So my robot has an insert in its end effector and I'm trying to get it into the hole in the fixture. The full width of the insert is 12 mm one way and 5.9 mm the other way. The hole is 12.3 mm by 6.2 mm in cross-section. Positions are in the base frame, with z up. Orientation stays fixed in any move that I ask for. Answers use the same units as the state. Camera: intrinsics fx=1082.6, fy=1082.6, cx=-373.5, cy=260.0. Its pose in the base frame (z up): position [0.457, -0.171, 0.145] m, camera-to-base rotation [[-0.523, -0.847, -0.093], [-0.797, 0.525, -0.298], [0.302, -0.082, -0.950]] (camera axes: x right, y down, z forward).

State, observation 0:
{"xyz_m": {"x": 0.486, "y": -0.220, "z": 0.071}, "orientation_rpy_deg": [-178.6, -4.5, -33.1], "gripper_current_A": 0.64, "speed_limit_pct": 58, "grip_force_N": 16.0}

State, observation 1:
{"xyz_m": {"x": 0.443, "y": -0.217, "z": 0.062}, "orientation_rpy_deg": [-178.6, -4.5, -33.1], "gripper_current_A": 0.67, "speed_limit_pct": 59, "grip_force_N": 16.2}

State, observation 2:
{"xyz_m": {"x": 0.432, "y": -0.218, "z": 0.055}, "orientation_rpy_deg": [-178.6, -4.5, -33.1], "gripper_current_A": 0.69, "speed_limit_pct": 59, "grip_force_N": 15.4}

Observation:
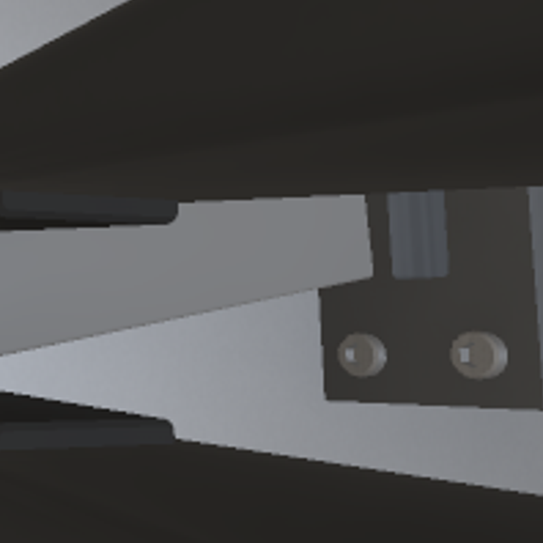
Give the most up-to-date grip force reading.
15.4 N
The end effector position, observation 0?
{"x": 0.486, "y": -0.220, "z": 0.071}
